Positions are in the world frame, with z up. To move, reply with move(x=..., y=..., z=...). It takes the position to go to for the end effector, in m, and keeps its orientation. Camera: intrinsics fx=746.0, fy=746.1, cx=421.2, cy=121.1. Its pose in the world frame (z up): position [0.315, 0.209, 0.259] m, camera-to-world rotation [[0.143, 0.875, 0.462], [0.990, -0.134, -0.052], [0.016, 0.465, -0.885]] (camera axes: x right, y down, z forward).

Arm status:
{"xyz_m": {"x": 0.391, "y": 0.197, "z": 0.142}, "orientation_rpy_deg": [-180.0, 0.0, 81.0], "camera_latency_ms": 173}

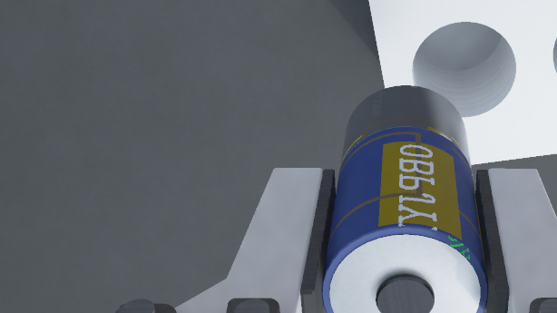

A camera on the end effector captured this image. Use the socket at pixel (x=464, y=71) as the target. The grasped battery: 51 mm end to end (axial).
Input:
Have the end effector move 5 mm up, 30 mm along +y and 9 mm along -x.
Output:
move(x=0.382, y=0.227, z=0.147)
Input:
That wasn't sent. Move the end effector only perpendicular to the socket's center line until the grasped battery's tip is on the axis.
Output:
move(x=0.393, y=0.212, z=0.142)
